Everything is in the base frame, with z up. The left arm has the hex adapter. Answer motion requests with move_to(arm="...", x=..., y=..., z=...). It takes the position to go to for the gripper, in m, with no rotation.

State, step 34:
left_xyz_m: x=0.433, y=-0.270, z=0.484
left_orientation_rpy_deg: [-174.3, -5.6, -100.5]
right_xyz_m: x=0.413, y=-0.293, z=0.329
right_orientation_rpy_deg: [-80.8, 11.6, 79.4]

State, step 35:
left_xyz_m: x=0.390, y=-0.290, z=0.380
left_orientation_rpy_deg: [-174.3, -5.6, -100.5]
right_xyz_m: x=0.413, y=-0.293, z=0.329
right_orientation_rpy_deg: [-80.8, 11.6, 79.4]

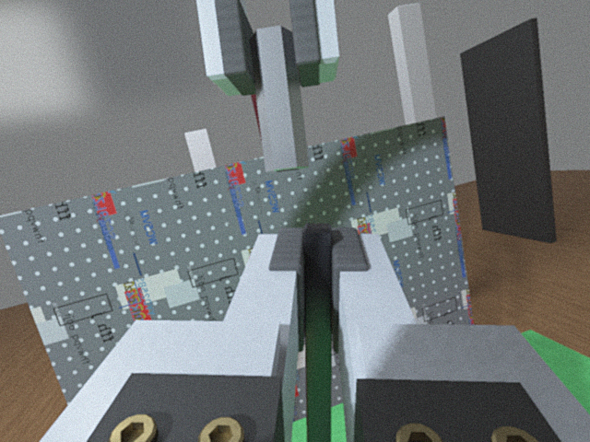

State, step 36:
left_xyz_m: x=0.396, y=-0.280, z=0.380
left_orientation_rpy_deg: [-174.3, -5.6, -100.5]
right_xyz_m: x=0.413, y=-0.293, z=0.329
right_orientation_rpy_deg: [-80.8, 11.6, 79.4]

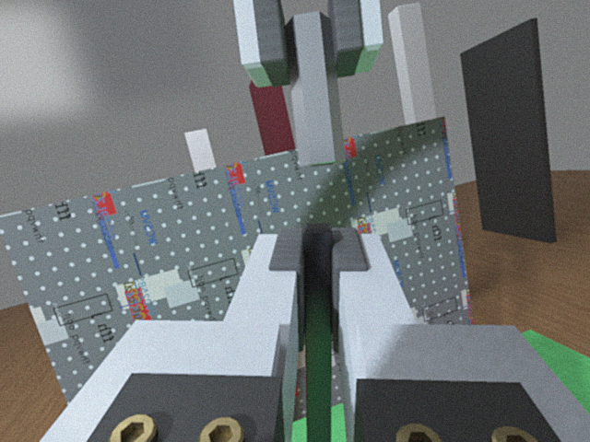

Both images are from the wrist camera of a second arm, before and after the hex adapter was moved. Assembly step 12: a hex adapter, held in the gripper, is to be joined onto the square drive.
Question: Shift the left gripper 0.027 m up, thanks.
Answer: move_to(arm="left", x=0.396, y=-0.280, z=0.407)
